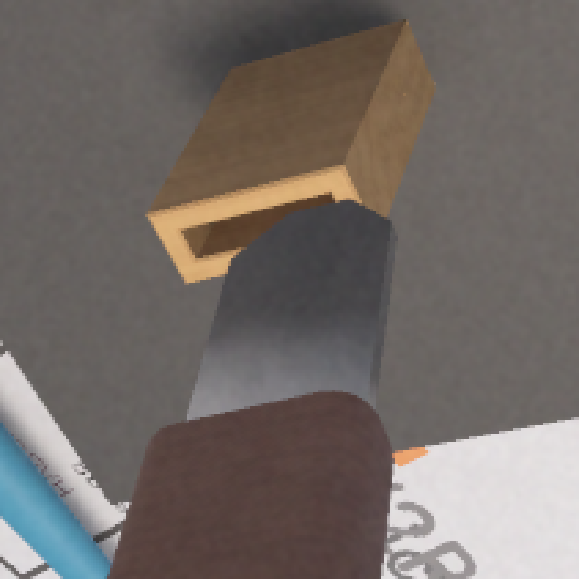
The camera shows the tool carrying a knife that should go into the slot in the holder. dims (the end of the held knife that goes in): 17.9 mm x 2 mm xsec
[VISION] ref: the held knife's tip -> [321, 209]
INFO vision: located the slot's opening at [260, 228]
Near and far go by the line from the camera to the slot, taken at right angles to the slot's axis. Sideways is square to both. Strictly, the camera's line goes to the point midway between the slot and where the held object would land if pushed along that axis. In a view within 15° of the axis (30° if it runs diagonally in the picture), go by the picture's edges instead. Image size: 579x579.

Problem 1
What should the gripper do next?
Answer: Tilt the knife's back end 6° to the left and 6° further from the camera, pivoting on its tip. Roll it 4° anticlockwise, as seen from its back end. Move the knife 5.2 mm to the left and 14.0 mm further from the camera. Then guide it straight in.
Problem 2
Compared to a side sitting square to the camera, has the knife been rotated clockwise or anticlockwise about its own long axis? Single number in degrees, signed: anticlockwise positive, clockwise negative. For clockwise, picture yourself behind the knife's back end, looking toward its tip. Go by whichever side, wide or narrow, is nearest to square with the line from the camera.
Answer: 30
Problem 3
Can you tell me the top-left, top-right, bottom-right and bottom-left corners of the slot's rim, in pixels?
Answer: [178, 231], [329, 194], [344, 224], [195, 260]
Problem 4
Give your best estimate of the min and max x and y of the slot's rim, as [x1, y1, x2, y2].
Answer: [178, 194, 344, 260]
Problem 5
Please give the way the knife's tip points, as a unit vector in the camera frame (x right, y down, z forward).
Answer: [0.01, -0.63, 0.77]
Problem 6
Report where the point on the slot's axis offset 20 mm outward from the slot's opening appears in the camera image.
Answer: [212, 328]
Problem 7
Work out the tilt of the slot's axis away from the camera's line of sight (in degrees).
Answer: 37°
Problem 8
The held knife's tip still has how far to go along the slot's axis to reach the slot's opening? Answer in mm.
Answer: 10.8 mm
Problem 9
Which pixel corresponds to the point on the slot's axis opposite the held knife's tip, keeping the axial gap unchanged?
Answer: [235, 280]
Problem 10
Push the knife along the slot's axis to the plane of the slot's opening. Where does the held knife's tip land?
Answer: [343, 158]
